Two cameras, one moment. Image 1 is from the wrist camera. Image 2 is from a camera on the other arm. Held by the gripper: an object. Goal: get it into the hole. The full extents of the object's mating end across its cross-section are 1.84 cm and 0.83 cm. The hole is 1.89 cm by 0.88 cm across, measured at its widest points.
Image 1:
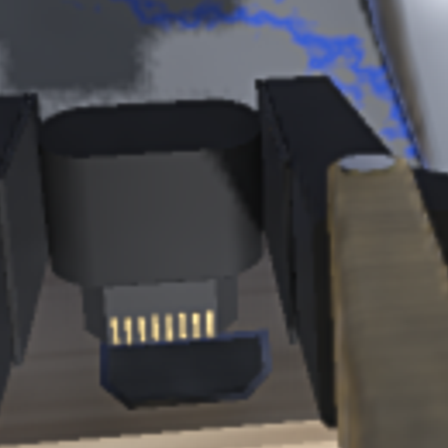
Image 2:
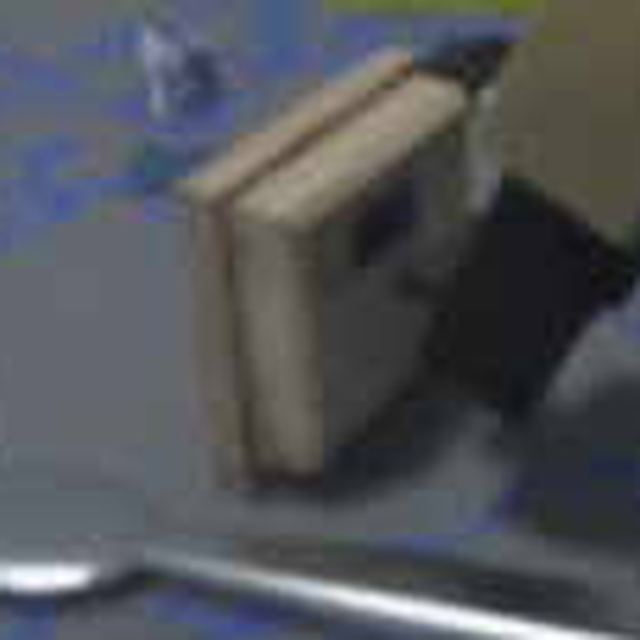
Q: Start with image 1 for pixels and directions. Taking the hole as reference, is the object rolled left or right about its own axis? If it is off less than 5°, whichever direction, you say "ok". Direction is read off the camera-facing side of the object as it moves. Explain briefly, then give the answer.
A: Across its leading end, its midline runs from [85, 327] to [237, 316]
Matched to the hole, that would run from [85, 326] to [237, 317]
So it's rolled about 1° right
Answer: ok
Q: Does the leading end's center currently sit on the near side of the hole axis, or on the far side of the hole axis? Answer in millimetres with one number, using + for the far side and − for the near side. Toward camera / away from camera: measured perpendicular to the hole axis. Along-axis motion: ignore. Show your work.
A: Image 1: leading end at [162, 321], hole at [186, 369]
Image 2: leading end at [428, 240], hole at [384, 224]
Let g be the gap along the axis, d the offset away from image 1's camera, and s the offset to the right in image 1
s ≈ -2.4 mm
In image 1 it looks 5.9 mm out along the axis: 0.65 g + 0.76 d + 0.01 s = 5.9
In image 2 it looks 0.7 mm across the axis (down is positive): 0.82 d + 0.57 s = 0.7
Solving: g = 6.2 mm, d = 2.5 mm
Answer: 2.5
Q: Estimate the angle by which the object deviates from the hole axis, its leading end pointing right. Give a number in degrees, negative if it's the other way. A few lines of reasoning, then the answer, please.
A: Leading end at [162, 321]
20 mm back along its center line: [153, 179]
If it were straight, that would be at [150, 199]
The difference has a component of 4.2 px right
At about 8.92 px/mm, that's 4.2 / 8.92 = 0.5 mm
Its rear end leans asin(0.5 / 20) = 1° that way, so its leading end points left
Answer: -1
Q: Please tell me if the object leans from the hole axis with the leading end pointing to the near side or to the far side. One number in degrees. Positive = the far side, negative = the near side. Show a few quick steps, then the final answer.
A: If it were straight, the object would be seen about 43° from end-on
It's seen about 54° from end-on
Its rear end leans 54 - 43 = 11° to the far side, so its leading end points to the near side
Answer: -11
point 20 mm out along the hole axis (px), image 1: [177, 252]
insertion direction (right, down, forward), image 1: [0.00, 0.77, 0.64]
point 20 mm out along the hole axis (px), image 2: [501, 254]
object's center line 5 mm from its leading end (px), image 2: [456, 253]
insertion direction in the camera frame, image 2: [-0.88, -0.24, 0.40]
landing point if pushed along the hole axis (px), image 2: [393, 231]
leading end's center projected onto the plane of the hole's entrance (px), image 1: [165, 355]
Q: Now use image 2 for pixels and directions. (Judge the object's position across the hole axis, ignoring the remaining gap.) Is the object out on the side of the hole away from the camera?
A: Yes
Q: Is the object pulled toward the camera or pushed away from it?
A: pushed
